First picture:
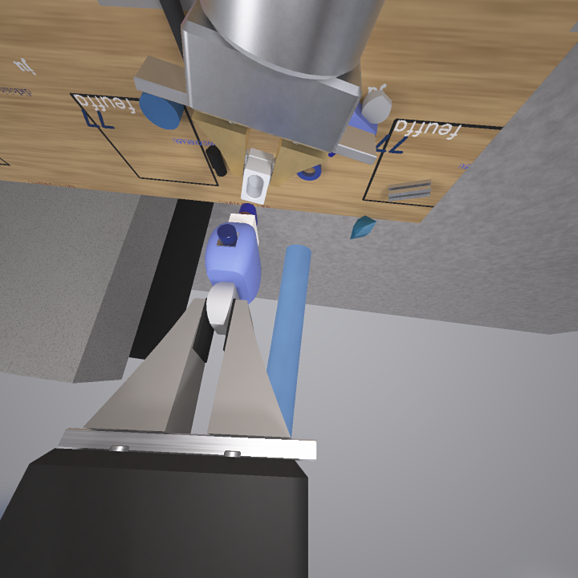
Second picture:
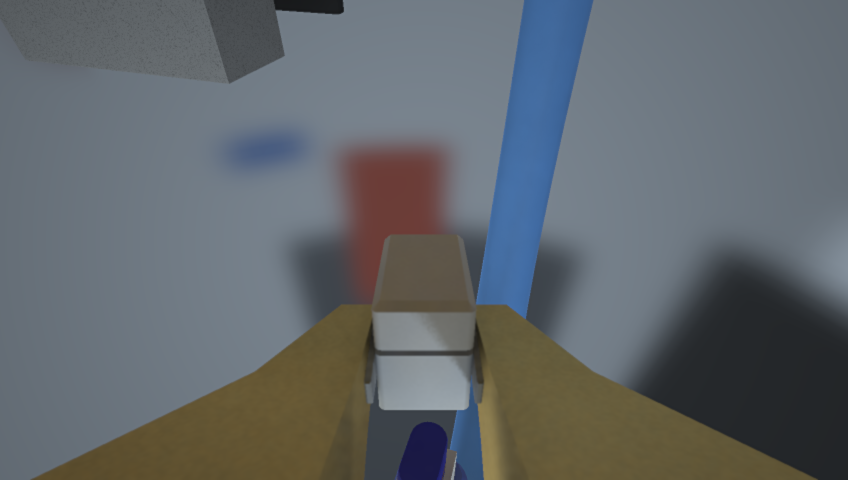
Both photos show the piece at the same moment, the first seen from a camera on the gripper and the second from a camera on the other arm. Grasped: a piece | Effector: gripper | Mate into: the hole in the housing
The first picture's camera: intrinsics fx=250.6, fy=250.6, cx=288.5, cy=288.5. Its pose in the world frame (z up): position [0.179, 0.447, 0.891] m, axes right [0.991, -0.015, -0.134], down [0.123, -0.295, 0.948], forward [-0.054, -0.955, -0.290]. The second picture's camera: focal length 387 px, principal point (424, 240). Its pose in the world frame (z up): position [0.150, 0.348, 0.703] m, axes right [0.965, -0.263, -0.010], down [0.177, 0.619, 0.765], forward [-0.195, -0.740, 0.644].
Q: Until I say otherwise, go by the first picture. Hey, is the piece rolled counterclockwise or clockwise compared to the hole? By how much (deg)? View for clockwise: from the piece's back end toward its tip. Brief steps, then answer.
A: Across its tip, its midline runs from (242, 213) to (256, 214)
Matched to the hole, that would run from (242, 212) to (256, 216)
So it's rolled about 16° counterclockwise
Final answer: 16 degrees counterclockwise
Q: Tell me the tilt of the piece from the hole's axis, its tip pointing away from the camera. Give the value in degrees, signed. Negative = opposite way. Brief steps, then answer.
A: If it were straight, the piece would be seen about 46° from end-on
It's seen about 45° from end-on
Its back end leans 46 - 45 = 1° towards the camera, so its tip points away from the camera
Final answer: 1
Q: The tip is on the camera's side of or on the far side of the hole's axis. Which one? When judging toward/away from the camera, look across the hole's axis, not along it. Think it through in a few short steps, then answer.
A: The first picture: tip at (249, 214), hole at (254, 187)
The second picture: tip at (424, 453), hole at (424, 358)
Let g be the gap along the axis, d the offset away from the first picture's camera, and s the offset to the right in the first picture
s ≈ 0.0 mm
In the first picture it looks 16.0 mm out along the axis: 0.65 g + 0.76 d = 16.0
In the second picture it looks 22.0 mm out along the axis: 0.71 g - 0.7 d = 22.0
Solving: g = 28.1 mm, d = -3.0 mm
Final answer: camera's side
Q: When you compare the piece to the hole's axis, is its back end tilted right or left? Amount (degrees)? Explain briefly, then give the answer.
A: Tip at (249, 214)
50 mm back along its center line: (232, 281)
If it were straight, that would be at (235, 282)
The difference has a component of 3.6 px left
At about 1.93 px/mm, that's 3.6 / 1.93 = 1.9 mm
Its back end leans asin(1.9 / 50) = 2° that way, so its tip points right
Final answer: 2 degrees left
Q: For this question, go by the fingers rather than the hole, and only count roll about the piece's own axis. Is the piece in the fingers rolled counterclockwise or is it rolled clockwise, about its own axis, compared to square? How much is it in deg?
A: 0 degrees
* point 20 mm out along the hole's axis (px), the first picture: (250, 208)
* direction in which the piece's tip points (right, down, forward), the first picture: [0.10, -0.86, 0.51]
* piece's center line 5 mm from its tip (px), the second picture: (423, 466)
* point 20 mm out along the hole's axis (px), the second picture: (424, 420)
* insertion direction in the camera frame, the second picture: [0.00, -0.89, -0.47]
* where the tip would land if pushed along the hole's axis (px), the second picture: (424, 368)
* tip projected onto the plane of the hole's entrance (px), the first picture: (255, 184)
